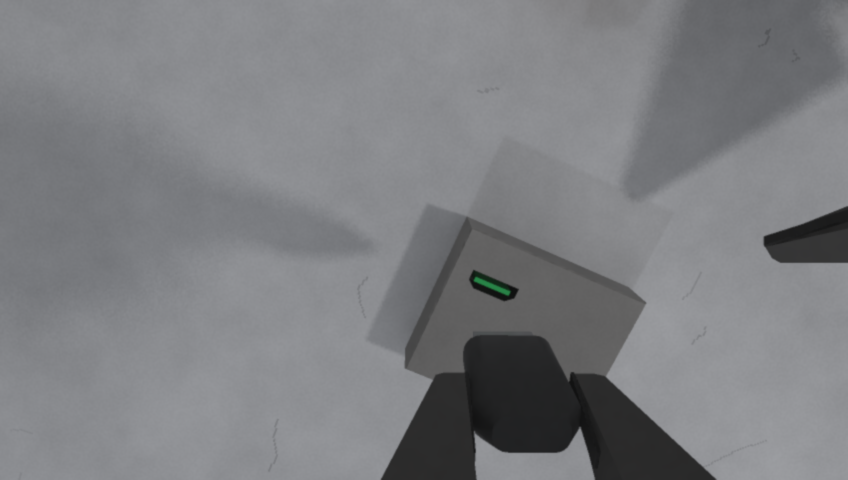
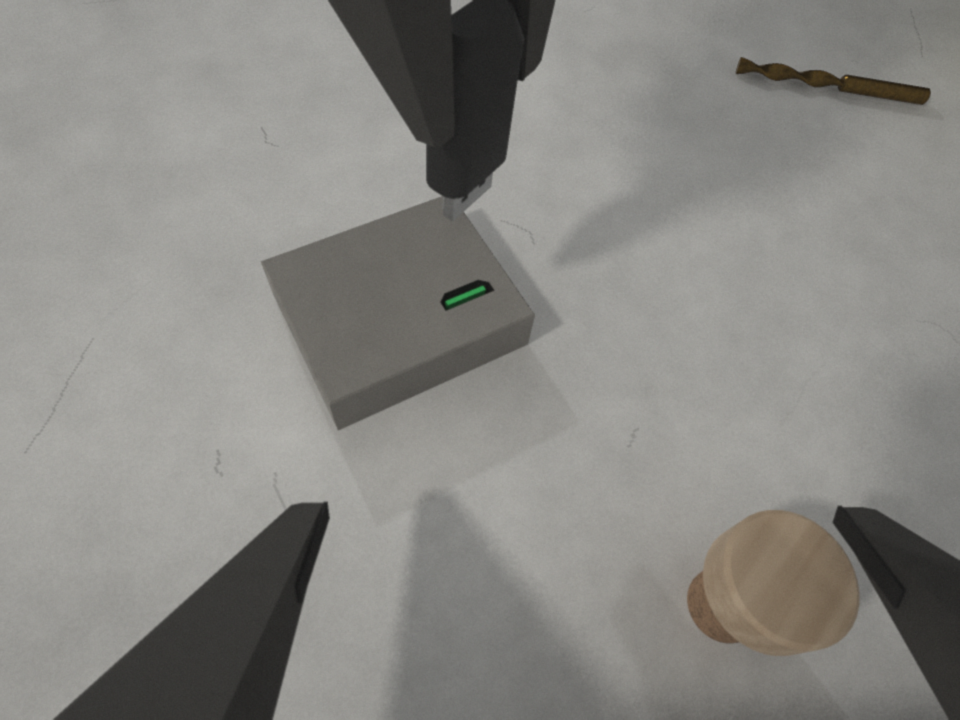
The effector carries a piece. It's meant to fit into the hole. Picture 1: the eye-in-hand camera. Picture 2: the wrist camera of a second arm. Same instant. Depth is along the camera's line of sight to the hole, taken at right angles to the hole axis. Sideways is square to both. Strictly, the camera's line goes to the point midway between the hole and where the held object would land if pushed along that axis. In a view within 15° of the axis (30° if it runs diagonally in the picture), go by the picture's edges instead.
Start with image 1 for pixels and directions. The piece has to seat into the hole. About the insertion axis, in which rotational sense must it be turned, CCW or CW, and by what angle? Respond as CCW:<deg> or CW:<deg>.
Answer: CW:24
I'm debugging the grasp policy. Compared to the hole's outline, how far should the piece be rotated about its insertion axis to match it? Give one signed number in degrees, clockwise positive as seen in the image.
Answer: 24°
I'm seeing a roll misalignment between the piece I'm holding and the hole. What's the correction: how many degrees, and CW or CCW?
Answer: 24° CW
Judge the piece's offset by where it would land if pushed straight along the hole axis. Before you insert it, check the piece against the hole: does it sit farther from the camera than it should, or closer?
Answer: Farther
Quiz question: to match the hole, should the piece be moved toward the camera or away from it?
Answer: Toward it
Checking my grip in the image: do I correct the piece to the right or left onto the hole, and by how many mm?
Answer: Right, 2.7 mm
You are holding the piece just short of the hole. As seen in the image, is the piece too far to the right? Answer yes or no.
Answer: No
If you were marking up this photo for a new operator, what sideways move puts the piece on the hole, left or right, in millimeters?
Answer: Right, 2.7 mm
